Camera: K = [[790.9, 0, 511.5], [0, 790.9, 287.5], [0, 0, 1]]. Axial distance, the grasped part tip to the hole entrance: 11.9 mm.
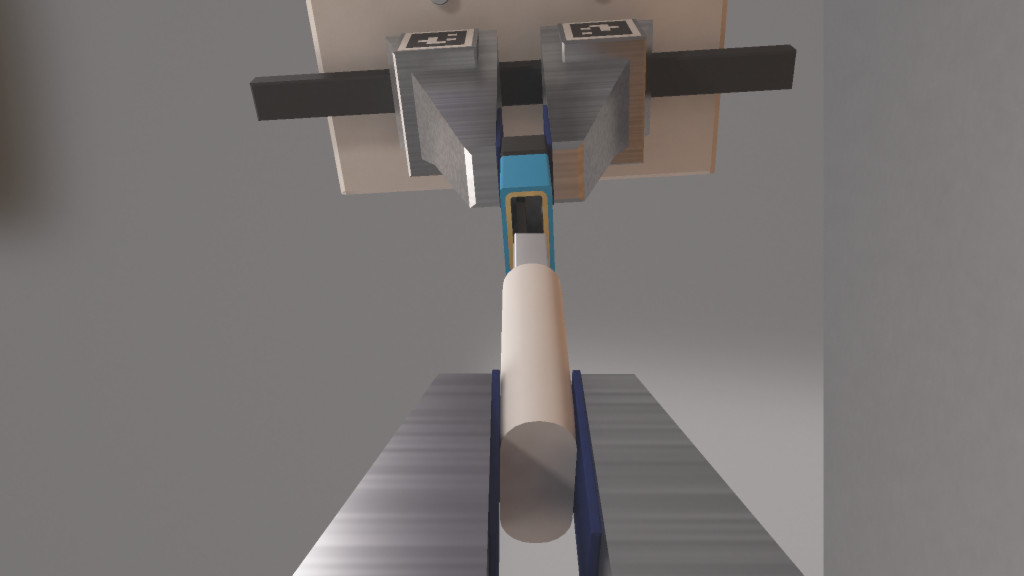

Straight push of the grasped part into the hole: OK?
No. Twist the grasped part 3.9° counterclockwise, as seen from its tail end. Then slide it straight in.

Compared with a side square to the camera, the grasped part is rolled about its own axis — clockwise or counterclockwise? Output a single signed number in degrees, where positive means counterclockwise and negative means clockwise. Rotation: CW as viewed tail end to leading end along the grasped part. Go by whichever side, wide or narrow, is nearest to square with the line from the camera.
-3.0

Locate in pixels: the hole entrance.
(528, 232)

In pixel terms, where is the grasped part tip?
(529, 271)

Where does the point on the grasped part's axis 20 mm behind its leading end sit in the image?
(532, 351)

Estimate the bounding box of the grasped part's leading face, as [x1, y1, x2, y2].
[513, 232, 546, 307]

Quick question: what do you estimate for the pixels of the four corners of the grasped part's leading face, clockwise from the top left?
(513, 232), (546, 232), (544, 307), (513, 307)

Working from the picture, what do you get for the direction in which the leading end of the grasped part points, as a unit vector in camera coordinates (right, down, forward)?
[0.00, -0.50, 0.87]

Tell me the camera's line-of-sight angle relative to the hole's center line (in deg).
26.7

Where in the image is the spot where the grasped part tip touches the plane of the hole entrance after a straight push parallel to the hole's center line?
(527, 232)

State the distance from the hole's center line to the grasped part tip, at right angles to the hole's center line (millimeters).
0
